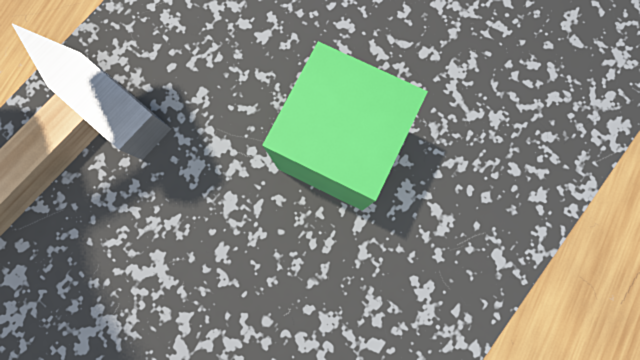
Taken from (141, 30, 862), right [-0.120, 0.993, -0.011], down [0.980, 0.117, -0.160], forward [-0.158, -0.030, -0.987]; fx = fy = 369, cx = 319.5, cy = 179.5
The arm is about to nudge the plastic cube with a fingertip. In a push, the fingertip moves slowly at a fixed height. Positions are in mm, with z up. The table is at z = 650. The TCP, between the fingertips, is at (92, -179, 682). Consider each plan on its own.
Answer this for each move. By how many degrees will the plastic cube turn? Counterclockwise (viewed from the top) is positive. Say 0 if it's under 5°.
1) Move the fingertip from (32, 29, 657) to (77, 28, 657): 19
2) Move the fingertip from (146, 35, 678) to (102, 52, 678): 28
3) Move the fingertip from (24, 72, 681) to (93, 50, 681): -42
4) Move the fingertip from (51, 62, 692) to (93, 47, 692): -40
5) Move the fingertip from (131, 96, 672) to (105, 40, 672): -25
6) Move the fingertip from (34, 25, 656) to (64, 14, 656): 30
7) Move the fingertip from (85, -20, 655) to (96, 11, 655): 18
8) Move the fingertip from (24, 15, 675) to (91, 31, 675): 30
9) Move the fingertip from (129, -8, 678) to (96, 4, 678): -16
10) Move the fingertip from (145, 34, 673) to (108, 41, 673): 9
